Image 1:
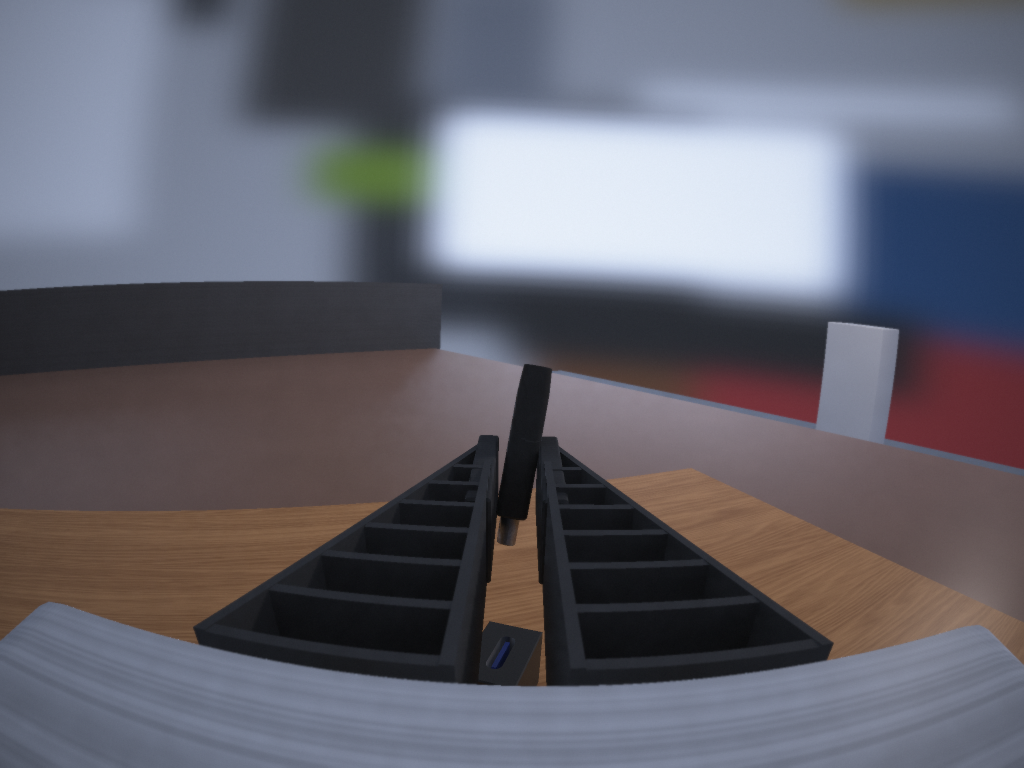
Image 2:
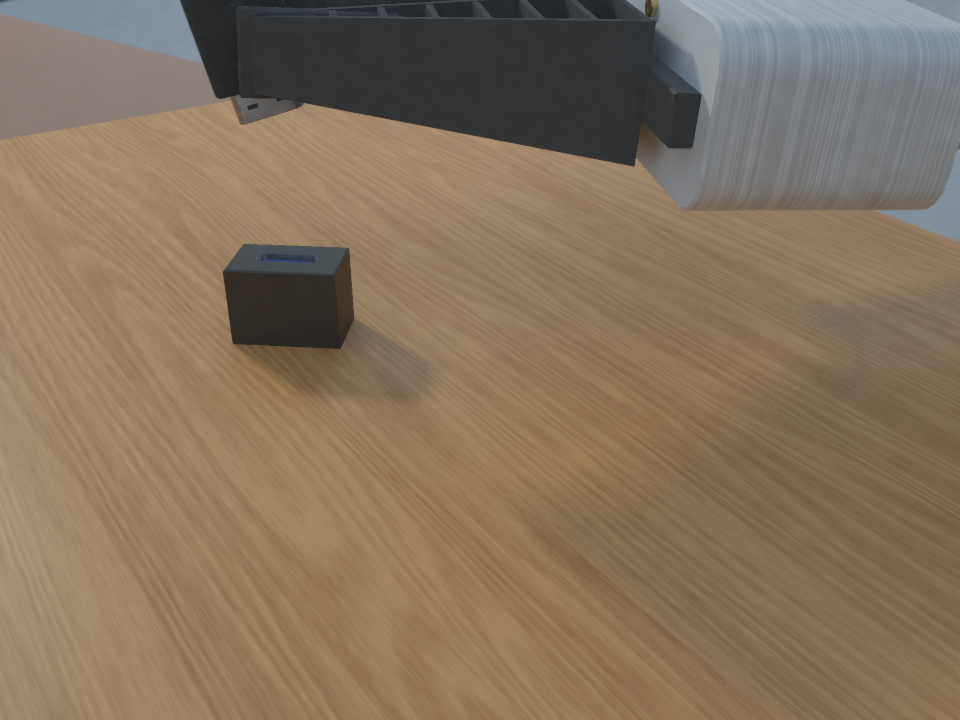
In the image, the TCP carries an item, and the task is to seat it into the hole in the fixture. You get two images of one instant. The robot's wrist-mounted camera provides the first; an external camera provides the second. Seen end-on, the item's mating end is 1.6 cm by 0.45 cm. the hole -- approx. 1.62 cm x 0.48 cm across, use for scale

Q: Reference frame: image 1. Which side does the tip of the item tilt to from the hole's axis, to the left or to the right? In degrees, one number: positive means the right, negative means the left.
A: -8

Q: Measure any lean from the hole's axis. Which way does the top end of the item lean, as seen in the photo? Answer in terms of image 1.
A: Right

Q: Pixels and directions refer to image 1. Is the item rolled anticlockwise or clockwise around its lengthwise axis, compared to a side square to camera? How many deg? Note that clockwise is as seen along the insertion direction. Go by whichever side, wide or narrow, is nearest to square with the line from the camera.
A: 2° anticlockwise

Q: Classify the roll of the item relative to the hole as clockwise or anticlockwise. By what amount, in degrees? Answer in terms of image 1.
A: 17° anticlockwise

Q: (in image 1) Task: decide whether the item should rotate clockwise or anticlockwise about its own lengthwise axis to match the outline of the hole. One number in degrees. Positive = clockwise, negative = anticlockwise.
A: 17

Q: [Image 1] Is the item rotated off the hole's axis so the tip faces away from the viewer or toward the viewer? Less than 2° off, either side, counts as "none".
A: toward
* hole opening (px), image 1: (501, 652)
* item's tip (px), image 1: (505, 538)
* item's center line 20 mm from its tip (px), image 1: (519, 462)
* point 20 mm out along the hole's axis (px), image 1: (503, 595)
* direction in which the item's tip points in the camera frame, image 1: [-0.18, 0.98, -0.08]
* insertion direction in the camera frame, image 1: [-0.05, 0.99, 0.16]
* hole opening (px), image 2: (287, 258)
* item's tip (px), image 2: (272, 114)
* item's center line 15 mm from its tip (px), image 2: (250, 52)
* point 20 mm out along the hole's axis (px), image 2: (279, 183)
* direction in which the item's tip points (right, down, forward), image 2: [0.26, 0.88, 0.40]
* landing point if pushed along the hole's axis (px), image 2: (287, 258)
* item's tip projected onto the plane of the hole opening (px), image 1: (501, 652)

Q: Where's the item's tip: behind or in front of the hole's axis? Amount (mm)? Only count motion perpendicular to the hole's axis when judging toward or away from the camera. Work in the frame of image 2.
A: 0.0 mm
